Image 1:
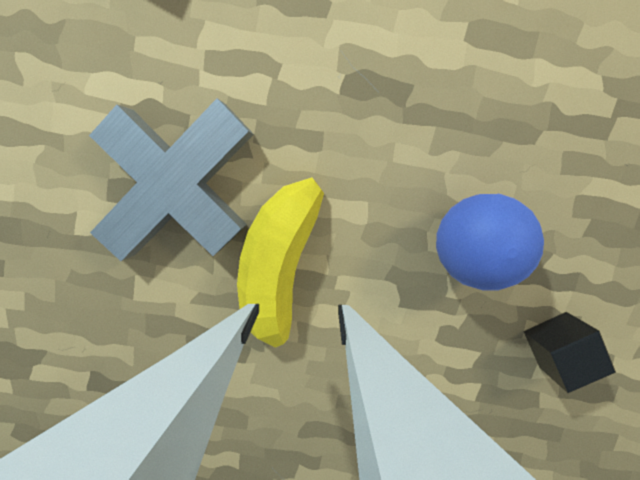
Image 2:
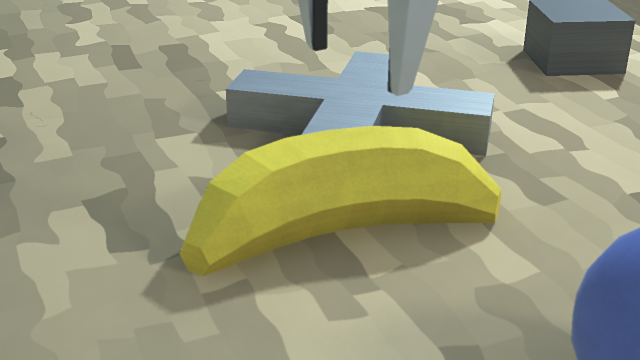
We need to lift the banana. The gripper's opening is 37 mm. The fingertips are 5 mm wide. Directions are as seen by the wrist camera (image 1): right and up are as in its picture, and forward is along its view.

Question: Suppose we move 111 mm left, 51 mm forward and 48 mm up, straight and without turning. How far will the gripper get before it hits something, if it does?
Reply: About 101 mm
